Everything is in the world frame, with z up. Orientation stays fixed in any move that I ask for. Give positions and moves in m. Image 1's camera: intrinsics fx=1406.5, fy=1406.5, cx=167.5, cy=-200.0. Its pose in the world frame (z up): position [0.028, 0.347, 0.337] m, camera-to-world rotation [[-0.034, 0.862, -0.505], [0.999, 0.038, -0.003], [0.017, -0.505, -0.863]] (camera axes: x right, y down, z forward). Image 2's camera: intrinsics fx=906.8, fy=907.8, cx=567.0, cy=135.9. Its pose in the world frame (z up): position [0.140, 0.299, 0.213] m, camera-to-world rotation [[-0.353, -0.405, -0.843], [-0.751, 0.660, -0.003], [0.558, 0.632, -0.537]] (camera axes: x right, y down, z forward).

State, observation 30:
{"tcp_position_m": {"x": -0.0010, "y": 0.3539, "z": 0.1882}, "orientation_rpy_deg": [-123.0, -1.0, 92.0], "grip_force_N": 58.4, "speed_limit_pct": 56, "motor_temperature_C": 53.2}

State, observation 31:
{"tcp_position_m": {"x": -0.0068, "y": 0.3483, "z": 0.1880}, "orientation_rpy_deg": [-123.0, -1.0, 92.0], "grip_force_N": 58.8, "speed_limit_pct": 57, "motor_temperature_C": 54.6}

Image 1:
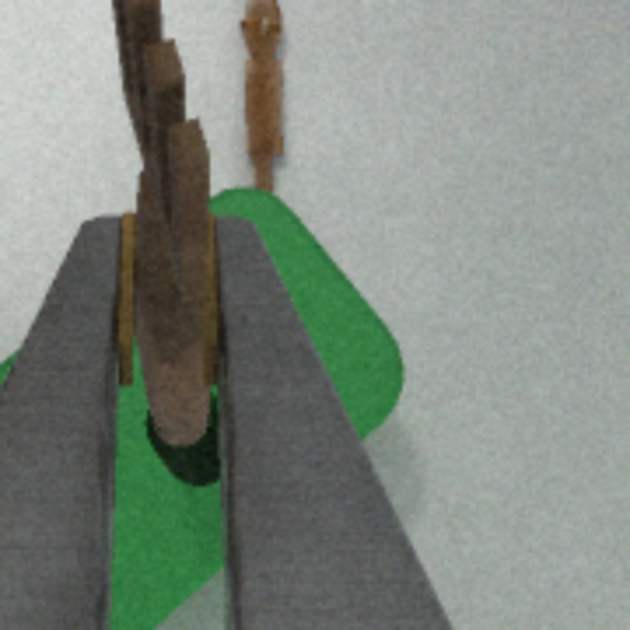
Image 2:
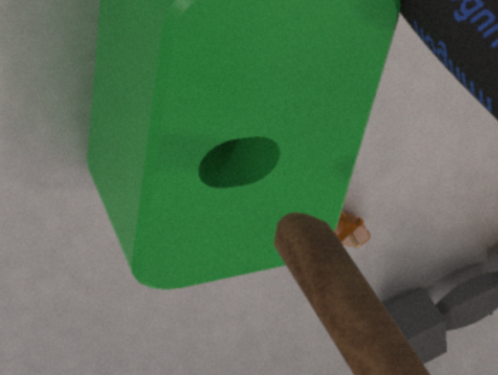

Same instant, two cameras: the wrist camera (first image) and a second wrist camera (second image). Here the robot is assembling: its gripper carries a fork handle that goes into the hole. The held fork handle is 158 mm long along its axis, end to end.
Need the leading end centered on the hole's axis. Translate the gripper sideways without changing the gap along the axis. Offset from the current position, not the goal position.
{"x": 0.0011, "y": 0.0031, "z": 0.0000}
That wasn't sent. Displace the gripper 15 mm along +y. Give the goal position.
{"x": -0.0068, "y": 0.3633, "z": 0.1880}
